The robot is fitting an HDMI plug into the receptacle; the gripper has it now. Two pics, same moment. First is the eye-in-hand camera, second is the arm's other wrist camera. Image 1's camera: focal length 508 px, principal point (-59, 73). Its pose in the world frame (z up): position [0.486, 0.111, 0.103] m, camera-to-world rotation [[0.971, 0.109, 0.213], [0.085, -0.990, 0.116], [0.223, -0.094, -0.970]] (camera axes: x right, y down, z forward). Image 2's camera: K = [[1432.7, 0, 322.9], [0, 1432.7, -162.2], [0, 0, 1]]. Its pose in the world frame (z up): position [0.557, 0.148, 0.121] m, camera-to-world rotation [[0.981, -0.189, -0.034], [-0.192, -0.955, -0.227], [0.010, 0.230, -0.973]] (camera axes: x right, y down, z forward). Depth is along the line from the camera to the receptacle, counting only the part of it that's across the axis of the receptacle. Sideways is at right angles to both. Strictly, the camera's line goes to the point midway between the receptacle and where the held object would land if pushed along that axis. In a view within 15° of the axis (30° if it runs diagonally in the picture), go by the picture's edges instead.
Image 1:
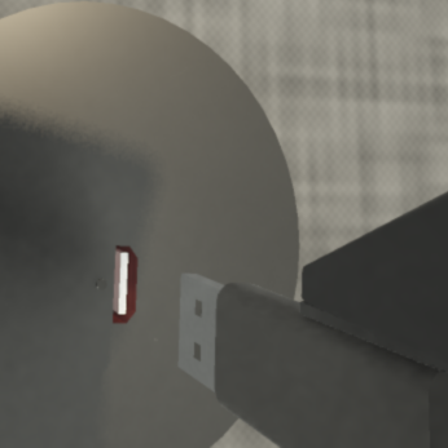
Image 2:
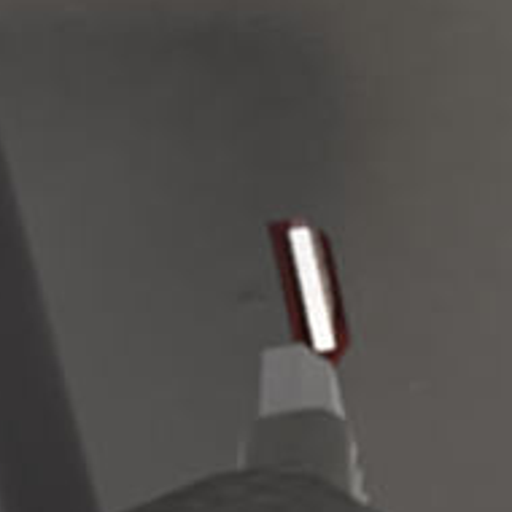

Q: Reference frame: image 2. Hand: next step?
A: It's lined up and straight, so slide it straight in.
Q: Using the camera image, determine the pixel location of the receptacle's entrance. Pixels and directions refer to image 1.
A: (125, 284)
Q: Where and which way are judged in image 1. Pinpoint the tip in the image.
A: (191, 319)
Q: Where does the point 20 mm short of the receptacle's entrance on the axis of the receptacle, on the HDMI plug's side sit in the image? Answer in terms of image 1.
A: (201, 324)
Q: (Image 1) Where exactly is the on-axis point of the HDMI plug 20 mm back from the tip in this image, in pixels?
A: (308, 382)
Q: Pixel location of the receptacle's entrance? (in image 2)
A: (312, 294)
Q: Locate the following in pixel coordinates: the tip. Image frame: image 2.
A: (314, 428)
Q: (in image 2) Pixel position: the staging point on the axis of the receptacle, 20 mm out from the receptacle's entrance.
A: (312, 450)
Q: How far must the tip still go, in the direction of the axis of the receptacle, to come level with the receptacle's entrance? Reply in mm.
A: 17.7 mm
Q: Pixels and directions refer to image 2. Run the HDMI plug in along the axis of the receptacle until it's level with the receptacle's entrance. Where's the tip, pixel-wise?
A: (313, 294)
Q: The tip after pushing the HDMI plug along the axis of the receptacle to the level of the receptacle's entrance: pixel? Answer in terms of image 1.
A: (126, 284)
